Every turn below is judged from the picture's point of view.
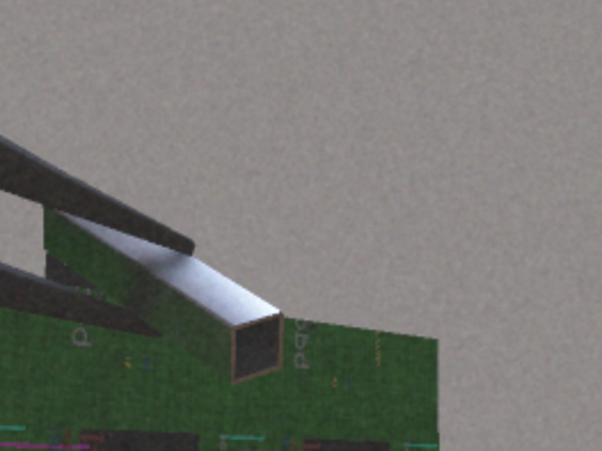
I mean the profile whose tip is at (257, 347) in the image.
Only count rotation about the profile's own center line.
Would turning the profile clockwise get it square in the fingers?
yes
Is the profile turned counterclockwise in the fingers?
yes
